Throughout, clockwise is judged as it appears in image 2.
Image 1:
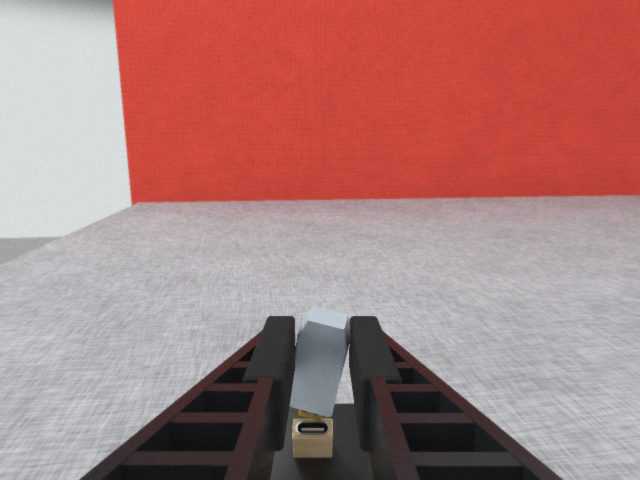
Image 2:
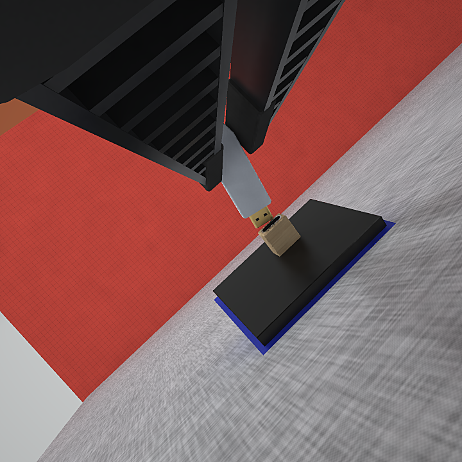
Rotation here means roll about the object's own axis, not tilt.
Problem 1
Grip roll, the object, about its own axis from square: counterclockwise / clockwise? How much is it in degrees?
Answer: Clockwise, 12 deg
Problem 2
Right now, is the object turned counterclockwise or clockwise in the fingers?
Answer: Clockwise
